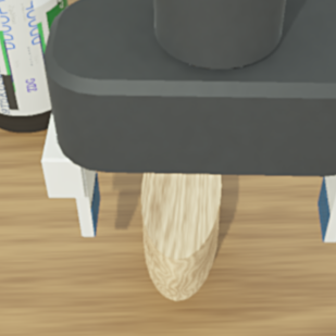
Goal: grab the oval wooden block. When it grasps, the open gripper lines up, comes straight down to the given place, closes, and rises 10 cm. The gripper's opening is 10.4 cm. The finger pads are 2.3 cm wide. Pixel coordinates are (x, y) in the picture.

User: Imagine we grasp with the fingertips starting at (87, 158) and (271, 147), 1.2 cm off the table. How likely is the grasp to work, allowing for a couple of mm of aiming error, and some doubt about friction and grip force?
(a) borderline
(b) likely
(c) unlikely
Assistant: a
